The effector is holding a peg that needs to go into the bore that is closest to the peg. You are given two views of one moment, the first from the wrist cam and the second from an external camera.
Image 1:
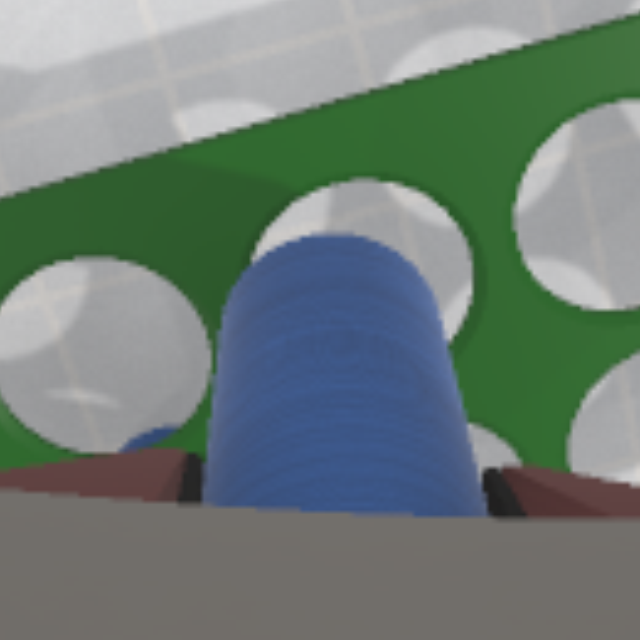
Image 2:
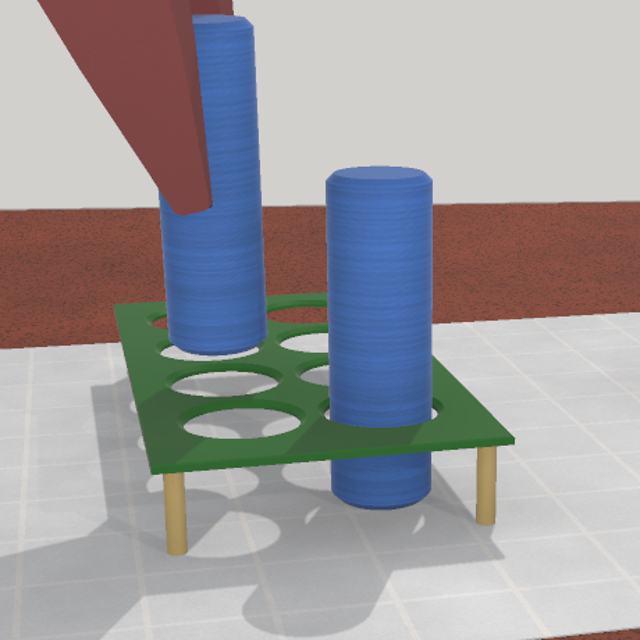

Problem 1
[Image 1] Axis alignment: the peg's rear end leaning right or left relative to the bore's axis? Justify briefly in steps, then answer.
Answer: Tip at (330, 329)
30 mm back along its center line: (338, 450)
If it were straight, that would be at (354, 451)
The difference has a component of 15.0 px left
At about 9.75 px/mm, that's 15.0 / 9.75 = 1.5 mm
Its rear end leans asin(1.5 / 30) = 3° that way, so its tip points right
Final answer: Left
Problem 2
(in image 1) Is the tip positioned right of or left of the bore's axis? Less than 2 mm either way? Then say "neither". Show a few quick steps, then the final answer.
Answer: Tip at (330, 329), bore at (362, 291)
Gap along the axis ≈ 11.9 mm
Pushed straight in, it lands at (323, 290)
Its miss has a component of 38.1 px left
Scale that way ≈ 7.66 px/mm
Offset = 38.1 / 7.66 = 5.0 mm
Final answer: Left
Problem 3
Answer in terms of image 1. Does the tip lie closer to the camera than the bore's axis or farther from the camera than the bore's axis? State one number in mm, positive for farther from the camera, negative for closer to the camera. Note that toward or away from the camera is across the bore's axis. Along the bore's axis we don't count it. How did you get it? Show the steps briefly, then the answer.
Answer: Image 1: tip at (330, 329), bore at (362, 291)
Image 2: tip at (218, 342), bore at (224, 379)
Let g be the gap along the axis, d the offset away from image 1's camera, and s the offset to the right in image 1
s ≈ -5.0 mm
In image 1 it looks 3.5 mm out along the axis: 0.41 g + 0.91 d + 0.03 s = 3.5
In image 2 it looks 10.0 mm out along the axis: 0.96 g + 0.01 d + 0.28 s = 10.0
Solving: g = 11.9 mm, d = -1.3 mm
Final answer: -1.3
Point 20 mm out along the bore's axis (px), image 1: (380, 359)
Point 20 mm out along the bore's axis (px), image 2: (221, 309)
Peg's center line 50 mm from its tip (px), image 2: (208, 160)
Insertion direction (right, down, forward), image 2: [0.00, 0.95, 0.31]
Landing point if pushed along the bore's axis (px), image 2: (220, 384)
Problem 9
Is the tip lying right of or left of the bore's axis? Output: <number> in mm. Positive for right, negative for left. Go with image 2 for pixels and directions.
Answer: -1.2
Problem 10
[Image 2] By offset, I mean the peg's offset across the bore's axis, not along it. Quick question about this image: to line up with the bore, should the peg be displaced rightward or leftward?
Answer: It should be displaced rightward.
